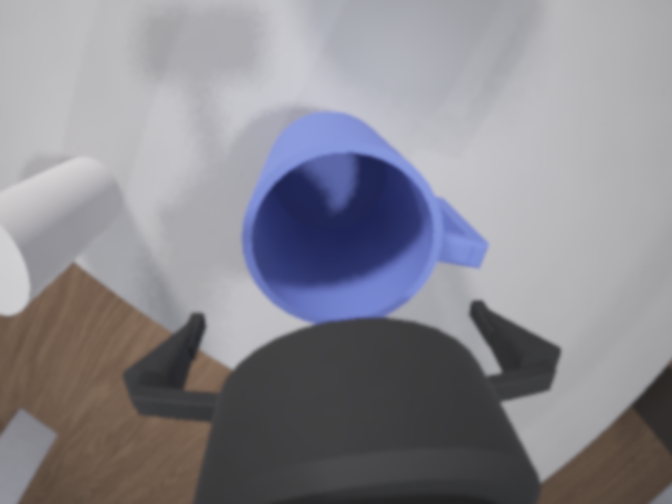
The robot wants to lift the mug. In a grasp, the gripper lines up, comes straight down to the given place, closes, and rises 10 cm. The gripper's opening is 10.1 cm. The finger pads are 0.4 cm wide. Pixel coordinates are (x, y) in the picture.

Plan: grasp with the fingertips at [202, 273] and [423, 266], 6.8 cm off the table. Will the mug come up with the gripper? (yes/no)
no
